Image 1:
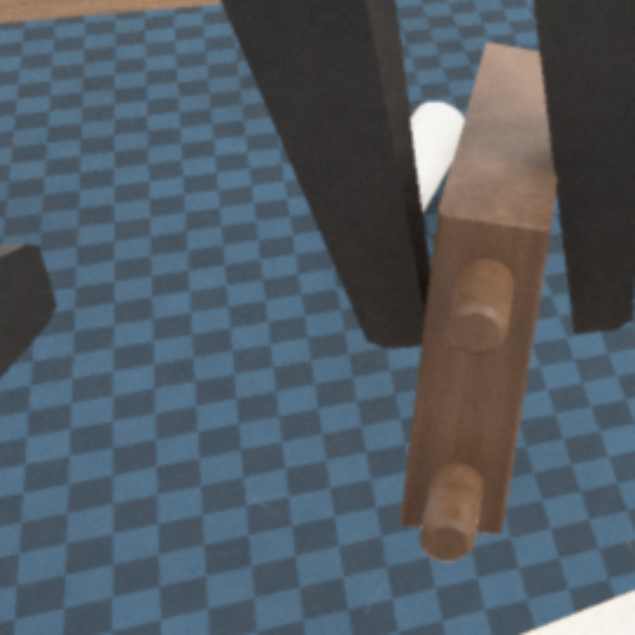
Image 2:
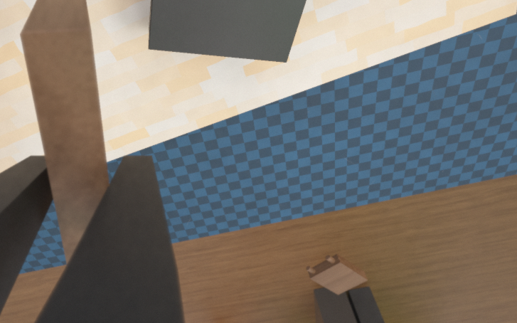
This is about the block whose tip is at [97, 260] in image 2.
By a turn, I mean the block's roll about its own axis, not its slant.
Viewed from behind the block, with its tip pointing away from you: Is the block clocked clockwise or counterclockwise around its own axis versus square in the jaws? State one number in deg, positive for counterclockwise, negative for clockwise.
+14
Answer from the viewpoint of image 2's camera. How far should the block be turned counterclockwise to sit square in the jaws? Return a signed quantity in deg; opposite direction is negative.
-14
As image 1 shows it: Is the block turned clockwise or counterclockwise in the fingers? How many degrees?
clockwise, 14 degrees
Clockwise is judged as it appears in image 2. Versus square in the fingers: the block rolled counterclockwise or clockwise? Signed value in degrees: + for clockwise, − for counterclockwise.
-14
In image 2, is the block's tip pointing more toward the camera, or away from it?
away
